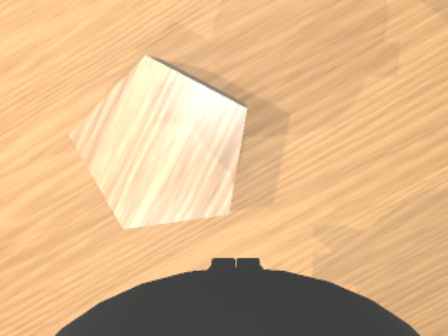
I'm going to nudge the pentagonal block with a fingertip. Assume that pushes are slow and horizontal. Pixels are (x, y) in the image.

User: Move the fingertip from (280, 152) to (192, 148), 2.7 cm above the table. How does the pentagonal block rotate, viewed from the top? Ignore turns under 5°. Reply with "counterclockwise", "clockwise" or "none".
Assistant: none
